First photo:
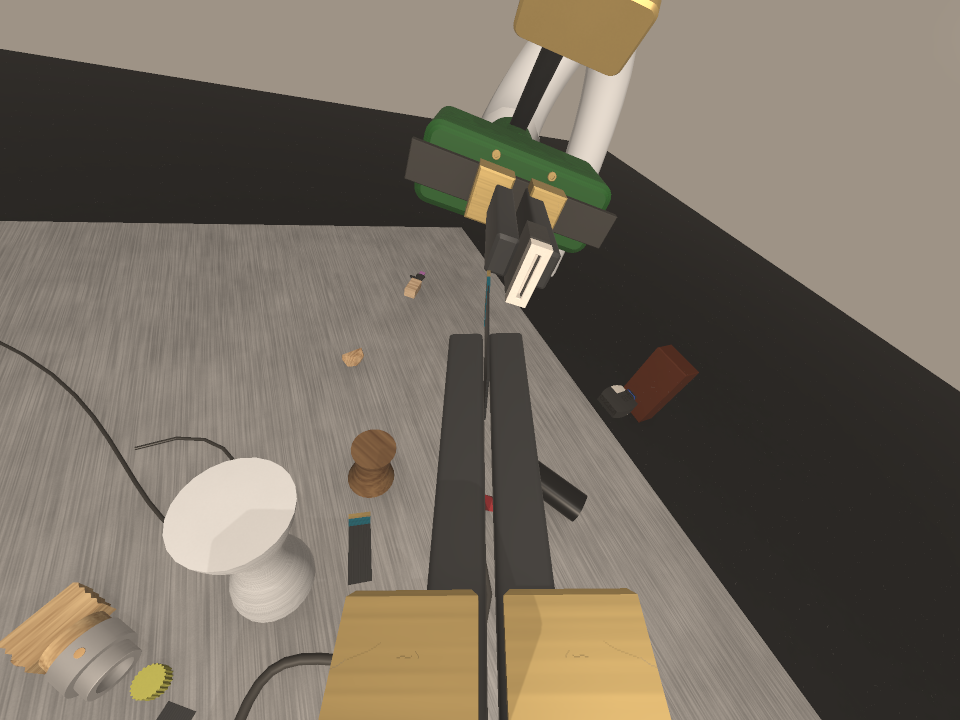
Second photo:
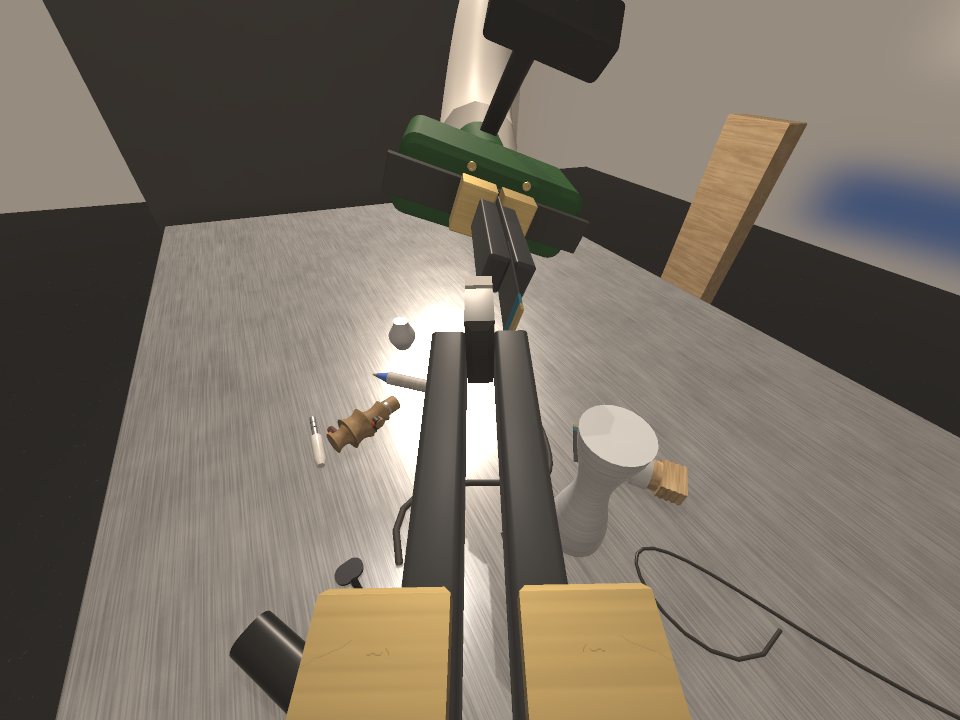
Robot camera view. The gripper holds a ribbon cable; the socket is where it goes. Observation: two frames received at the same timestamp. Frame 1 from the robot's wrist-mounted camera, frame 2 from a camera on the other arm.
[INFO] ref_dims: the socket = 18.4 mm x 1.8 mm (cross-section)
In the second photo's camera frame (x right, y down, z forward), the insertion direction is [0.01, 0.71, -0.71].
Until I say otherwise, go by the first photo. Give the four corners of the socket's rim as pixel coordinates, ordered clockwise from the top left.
(536, 254), (541, 256), (520, 299), (516, 297)
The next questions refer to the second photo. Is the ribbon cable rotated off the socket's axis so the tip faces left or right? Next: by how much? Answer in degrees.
1° right
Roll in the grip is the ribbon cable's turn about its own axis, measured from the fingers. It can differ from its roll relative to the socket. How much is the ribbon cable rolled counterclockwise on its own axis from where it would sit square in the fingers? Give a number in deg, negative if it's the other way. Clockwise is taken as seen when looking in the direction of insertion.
-4
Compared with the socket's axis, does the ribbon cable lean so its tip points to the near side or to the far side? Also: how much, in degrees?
2° to the near side
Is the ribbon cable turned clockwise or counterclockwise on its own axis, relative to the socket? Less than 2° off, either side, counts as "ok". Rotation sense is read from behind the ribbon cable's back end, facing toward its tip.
Counterclockwise
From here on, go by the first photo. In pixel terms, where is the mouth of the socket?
(528, 278)
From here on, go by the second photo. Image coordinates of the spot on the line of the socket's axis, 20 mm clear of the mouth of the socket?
(478, 276)
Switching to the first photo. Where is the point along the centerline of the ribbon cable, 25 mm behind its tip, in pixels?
(486, 333)
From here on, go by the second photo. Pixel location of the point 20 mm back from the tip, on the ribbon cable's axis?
(508, 298)
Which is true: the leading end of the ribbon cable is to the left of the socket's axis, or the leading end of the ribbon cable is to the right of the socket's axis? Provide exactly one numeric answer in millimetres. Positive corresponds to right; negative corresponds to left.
12
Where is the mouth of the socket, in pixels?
(479, 308)
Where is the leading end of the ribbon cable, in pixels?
(514, 329)
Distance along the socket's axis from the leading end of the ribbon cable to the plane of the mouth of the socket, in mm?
1 mm
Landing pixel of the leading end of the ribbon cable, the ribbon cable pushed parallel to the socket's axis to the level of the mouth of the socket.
(514, 330)
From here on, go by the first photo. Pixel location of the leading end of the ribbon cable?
(487, 291)
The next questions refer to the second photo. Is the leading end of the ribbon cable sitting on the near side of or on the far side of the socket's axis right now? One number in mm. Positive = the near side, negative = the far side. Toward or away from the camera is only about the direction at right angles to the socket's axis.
-11
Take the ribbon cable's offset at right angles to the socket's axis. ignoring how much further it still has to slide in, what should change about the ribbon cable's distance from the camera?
make it closer
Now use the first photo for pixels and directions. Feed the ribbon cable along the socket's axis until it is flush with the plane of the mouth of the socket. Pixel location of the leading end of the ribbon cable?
(487, 290)
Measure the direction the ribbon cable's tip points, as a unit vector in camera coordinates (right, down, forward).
[0.02, -0.69, 0.72]
